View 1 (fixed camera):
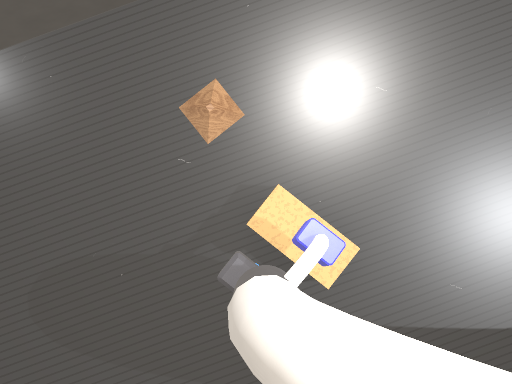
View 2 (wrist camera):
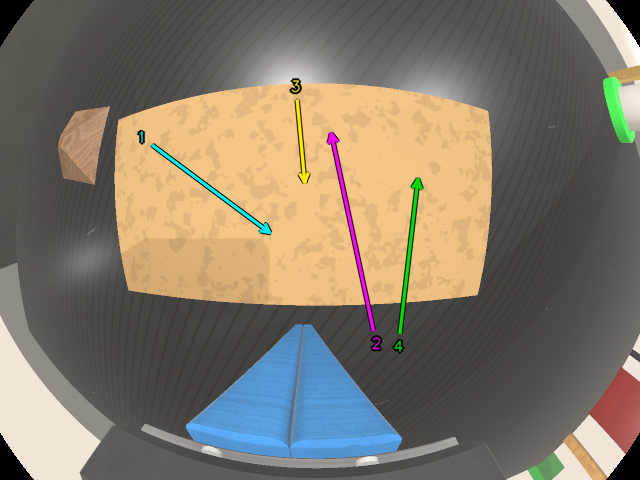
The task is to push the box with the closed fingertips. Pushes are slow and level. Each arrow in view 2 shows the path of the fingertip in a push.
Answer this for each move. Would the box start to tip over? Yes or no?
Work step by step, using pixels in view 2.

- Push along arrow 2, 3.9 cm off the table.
Center of mass: (298, 194)
Path: (373, 330) to (331, 133)
The push is 3.9 cm up, and the edge of the base is 3.1 cm past the center of mass.
Tipping takes table friction over about 0.8, and most tables have less.
Answer: No
